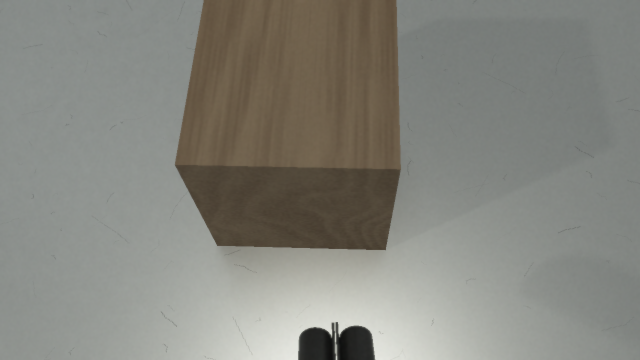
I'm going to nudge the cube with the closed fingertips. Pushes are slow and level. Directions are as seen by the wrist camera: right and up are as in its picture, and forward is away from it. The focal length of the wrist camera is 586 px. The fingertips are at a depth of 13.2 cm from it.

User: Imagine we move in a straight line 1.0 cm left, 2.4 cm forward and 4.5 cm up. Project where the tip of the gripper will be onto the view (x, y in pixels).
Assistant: (295, 148)

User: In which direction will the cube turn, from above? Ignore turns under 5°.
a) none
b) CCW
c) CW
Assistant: a
